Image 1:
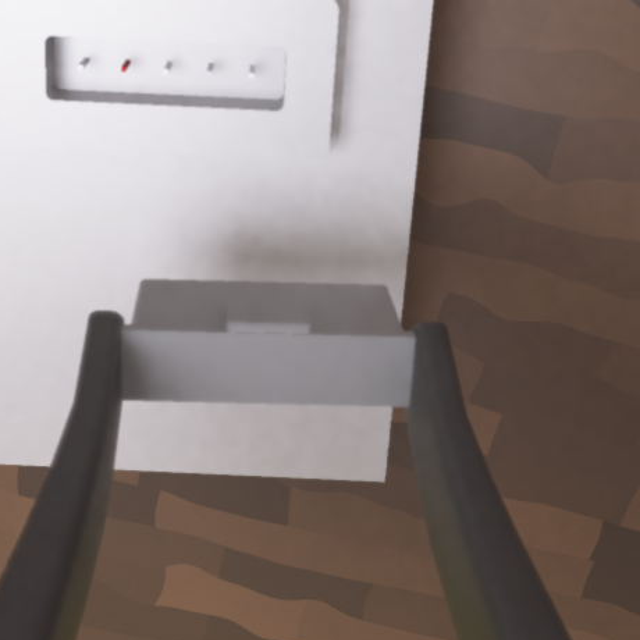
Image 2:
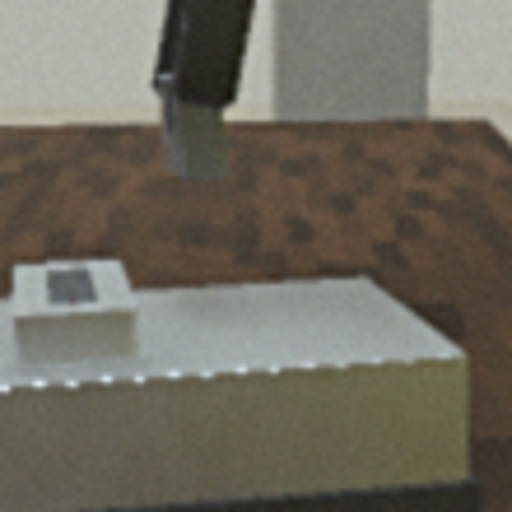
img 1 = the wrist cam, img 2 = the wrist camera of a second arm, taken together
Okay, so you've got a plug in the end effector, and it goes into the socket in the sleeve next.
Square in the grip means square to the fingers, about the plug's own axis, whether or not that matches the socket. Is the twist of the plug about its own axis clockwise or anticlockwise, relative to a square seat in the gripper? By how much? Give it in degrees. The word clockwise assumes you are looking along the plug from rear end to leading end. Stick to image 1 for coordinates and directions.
anticlockwise, 1 degree
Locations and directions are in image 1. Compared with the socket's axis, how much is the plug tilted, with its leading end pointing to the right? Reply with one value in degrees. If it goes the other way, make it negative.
-2
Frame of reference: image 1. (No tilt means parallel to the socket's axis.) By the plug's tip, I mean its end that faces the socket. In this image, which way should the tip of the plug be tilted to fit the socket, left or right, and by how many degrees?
Right, 2 degrees
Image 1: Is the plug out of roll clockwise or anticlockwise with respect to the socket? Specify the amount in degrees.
anticlockwise, 1 degree
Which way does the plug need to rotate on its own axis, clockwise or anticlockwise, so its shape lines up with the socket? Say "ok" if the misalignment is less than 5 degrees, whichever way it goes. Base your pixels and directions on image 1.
ok
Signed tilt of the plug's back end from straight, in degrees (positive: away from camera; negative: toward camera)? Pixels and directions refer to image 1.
-2°
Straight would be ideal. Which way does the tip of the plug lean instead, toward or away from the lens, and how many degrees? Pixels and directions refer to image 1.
Away from the lens, 2°
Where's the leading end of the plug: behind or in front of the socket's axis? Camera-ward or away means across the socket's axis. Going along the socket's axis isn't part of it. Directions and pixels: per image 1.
behind
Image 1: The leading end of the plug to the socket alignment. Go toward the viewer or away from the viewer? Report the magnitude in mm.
toward, 25.2 mm
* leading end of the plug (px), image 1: (263, 311)
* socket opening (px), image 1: (165, 73)
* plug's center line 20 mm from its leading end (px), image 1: (267, 368)
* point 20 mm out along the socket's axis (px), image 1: (152, 104)
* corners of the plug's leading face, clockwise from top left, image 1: (139, 277), (388, 284), (383, 343), (139, 337)
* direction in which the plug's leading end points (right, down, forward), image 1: [-0.02, -0.37, 0.93]
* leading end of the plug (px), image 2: (194, 172)
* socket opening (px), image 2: (70, 285)
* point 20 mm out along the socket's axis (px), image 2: (65, 184)
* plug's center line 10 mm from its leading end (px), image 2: (191, 124)
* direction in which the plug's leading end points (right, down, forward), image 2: [0.07, 0.99, 0.14]
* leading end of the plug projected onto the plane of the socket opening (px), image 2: (198, 262)
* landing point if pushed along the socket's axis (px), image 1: (263, 263)
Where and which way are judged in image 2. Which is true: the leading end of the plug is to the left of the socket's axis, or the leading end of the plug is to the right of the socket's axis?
right
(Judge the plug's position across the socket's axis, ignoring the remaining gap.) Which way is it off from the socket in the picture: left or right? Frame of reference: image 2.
Right
